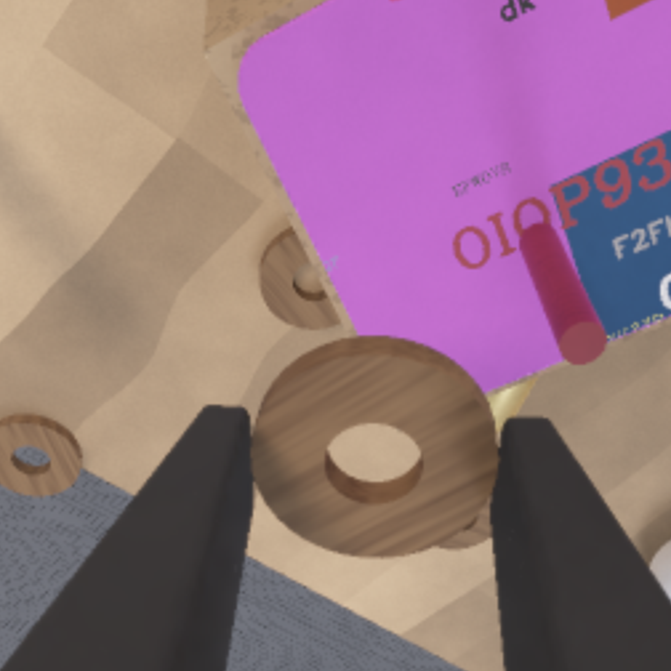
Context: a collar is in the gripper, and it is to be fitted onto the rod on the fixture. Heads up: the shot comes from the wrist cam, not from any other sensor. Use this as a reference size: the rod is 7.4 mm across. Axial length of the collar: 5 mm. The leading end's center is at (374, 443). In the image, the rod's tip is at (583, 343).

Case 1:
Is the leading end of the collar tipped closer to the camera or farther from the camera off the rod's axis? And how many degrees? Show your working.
If it were straight, the collar would be seen about 32° from end-on
It's seen about 34° from end-on
Its back end leans 34 - 32 = 2° farther from the camera, so its leading end points closer to the camera
So: closer, 2°
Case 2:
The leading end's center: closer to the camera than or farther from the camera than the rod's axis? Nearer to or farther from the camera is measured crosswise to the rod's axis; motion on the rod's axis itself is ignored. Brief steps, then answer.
Leading end at (374, 443), rod at (583, 343)
Gap along the axis ≈ 34.7 mm
Pushed straight on, it lands at (366, 322)
Its miss has a component of 83.0 px closer to the camera
Scale that way ≈ 5.81 px/mm
Offset = 83.0 / 5.81 = 14.3 mm
So: closer
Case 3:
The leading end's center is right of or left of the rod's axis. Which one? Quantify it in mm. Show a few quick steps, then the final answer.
Leading end at (374, 443), rod at (583, 343)
Gap along the axis ≈ 34.7 mm
Pushed straight on, it lands at (366, 322)
Its miss has a component of 204.2 px left
Scale that way ≈ 6.54 px/mm
Offset = 204.2 / 6.54 = 31.2 mm
So: left, 31.2 mm
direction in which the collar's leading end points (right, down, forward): [0.07, -0.67, 0.74]
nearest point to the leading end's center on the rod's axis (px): (636, 466)
